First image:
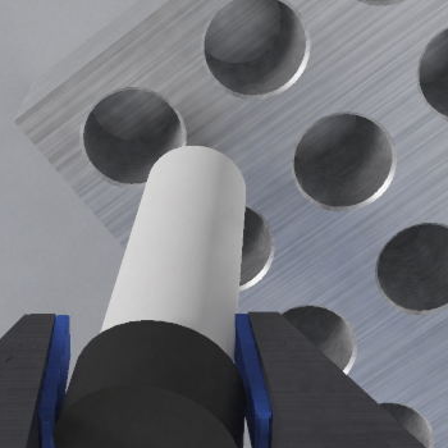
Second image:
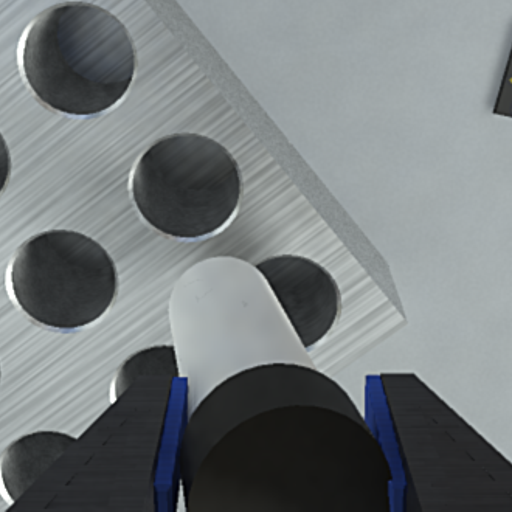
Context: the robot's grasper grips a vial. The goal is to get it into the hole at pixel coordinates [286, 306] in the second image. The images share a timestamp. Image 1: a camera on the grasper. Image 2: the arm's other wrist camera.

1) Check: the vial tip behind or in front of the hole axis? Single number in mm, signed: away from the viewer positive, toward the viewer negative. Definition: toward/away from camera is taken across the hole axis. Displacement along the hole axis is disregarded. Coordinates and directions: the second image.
-5

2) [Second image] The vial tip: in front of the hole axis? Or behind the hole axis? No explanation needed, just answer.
in front

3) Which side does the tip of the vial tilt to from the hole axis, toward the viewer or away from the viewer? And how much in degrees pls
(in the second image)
away, 7°

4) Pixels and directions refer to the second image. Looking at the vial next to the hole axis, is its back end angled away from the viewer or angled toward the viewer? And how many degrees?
toward, 7°
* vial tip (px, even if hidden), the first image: (196,187)
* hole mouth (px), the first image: (133,138)
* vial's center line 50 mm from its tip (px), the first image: (160,380)
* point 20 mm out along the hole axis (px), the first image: (132,176)
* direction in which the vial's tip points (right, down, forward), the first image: [0.15, -0.36, 0.92]
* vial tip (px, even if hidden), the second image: (220,305)
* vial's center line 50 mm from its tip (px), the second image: (270,445)
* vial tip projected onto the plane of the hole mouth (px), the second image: (223,278)
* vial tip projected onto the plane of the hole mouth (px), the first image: (192,166)
